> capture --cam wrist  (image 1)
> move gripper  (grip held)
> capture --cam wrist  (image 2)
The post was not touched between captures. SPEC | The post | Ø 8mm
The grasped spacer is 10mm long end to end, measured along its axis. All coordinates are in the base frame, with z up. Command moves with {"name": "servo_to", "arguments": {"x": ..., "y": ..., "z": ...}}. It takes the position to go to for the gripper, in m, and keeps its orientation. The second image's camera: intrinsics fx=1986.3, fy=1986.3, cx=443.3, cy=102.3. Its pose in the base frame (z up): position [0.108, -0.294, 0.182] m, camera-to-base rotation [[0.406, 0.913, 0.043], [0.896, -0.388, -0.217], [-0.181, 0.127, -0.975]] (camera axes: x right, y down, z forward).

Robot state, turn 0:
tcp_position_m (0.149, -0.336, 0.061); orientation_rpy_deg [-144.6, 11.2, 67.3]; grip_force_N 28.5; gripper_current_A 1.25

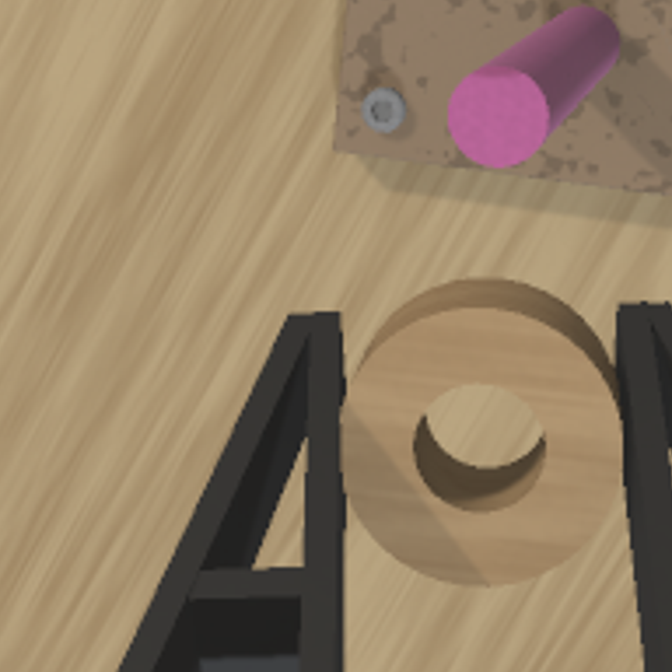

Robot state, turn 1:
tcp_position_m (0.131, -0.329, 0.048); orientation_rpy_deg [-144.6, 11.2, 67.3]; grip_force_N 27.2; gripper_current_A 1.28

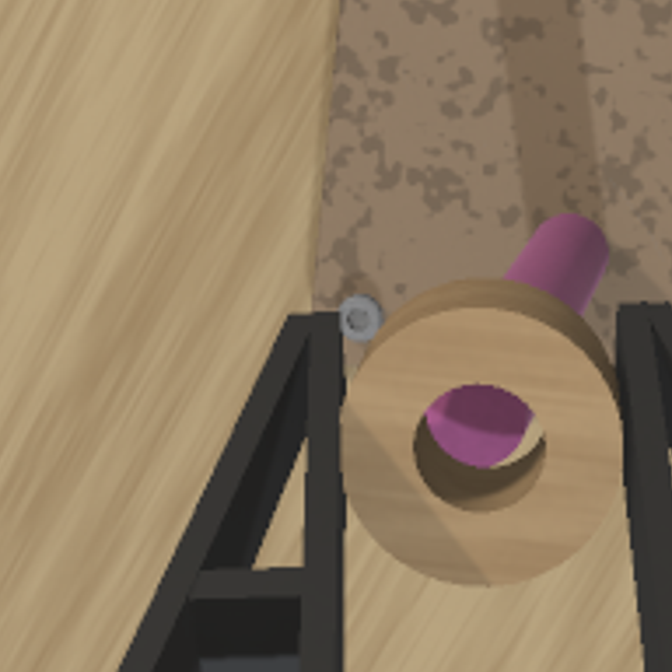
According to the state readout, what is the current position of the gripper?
(0.131, -0.329, 0.048)
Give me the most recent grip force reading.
27.2 N
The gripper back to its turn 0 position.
{"name": "servo_to", "arguments": {"x": 0.149, "y": -0.336, "z": 0.061}}
